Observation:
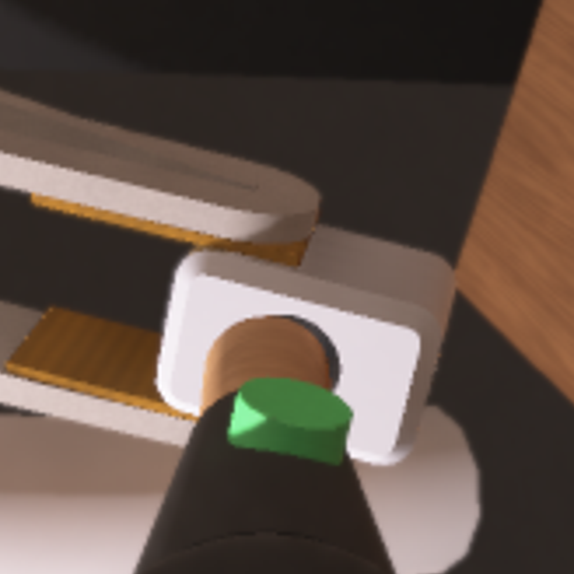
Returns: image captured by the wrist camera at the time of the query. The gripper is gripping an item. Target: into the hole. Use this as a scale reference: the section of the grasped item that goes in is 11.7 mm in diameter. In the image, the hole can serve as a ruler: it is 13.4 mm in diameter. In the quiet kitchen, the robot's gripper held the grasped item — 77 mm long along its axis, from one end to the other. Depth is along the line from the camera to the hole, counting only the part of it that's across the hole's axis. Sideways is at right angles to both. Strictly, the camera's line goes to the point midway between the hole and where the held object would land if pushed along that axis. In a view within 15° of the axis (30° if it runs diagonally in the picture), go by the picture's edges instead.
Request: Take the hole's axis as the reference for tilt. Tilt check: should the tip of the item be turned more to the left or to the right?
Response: right
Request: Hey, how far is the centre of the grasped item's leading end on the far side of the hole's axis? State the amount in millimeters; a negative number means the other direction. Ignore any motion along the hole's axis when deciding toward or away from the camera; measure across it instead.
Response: -16.9
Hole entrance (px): (286, 366)
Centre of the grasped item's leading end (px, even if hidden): (266, 372)
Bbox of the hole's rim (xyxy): [233, 314, 340, 416]
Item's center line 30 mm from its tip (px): (265, 519)
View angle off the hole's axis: 24°
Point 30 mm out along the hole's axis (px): (232, 470)
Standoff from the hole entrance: 40.9 mm
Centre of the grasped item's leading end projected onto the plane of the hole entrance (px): (335, 244)
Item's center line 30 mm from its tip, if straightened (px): (188, 514)
